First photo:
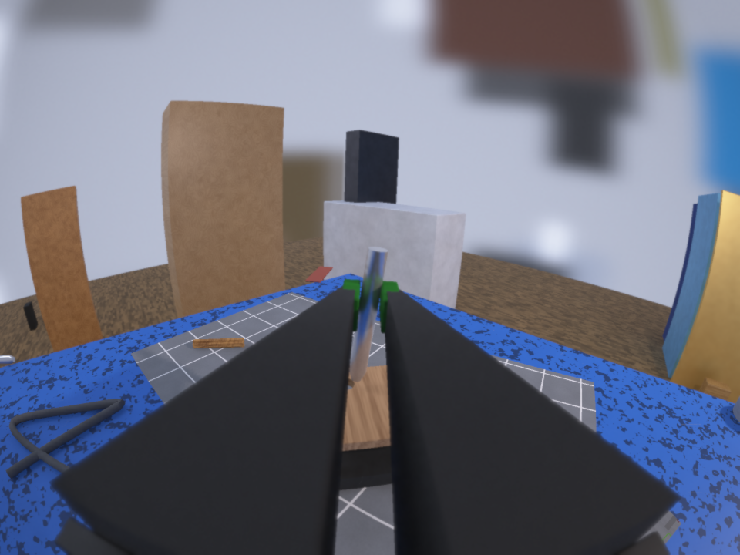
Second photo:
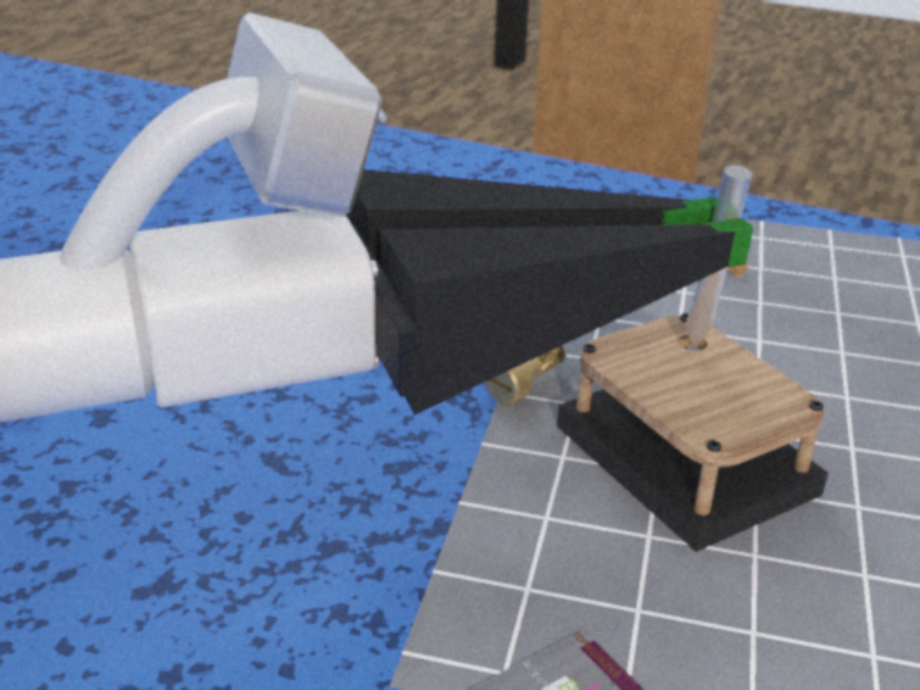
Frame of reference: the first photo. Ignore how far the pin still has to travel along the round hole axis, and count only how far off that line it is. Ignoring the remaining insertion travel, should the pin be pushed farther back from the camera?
Yes.
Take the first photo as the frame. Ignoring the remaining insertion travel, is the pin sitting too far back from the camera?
No.
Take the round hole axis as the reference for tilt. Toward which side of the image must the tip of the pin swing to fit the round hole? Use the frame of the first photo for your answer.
Right
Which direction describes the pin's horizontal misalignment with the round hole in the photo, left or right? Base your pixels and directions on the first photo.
Right
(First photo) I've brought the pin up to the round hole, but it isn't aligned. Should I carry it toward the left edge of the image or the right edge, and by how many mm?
The left edge, 6.3 mm
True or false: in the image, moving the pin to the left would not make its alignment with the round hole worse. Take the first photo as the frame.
True
